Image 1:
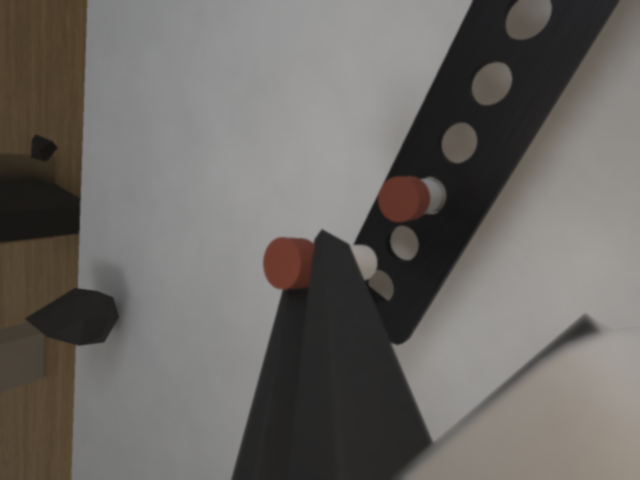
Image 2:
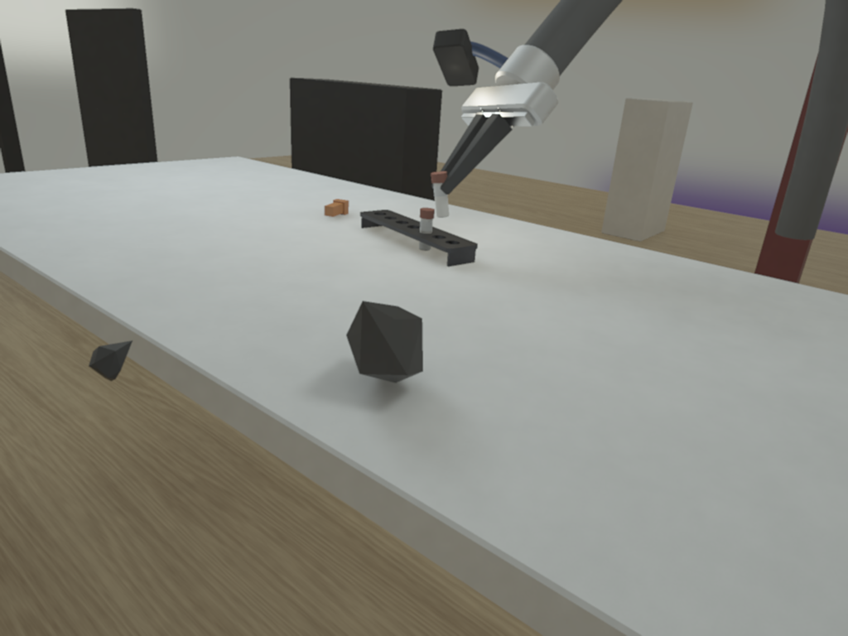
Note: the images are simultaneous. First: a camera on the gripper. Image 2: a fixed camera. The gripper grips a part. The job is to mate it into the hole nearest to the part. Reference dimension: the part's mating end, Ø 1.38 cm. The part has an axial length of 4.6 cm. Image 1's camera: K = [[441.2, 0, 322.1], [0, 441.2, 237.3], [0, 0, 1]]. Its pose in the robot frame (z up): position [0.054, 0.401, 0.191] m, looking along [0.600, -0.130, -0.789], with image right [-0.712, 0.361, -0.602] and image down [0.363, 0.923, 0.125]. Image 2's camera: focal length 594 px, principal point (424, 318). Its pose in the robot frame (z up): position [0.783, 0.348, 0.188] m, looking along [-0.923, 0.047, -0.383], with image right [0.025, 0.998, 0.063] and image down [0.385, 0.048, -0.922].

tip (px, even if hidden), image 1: (363, 262)
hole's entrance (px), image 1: (401, 243)
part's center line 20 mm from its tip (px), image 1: (332, 262)
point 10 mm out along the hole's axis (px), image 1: (390, 247)
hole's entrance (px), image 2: (438, 237)
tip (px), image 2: (442, 216)
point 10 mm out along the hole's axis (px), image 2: (439, 228)
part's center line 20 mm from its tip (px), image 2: (441, 197)
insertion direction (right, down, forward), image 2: [-0.06, 0.92, 0.38]
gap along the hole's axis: 24 mm
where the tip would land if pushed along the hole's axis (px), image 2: (441, 238)
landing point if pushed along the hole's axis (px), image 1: (393, 253)

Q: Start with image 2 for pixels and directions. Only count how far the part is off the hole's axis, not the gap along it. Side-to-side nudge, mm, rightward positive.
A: -3 mm

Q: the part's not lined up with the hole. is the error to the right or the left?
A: to the right

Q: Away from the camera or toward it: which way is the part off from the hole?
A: toward

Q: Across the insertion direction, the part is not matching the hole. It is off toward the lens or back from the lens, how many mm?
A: Toward the lens, 6 mm.

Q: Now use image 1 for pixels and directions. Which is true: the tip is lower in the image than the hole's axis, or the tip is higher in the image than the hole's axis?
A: lower

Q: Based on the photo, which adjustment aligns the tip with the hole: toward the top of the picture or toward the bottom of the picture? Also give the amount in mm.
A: 3 mm up
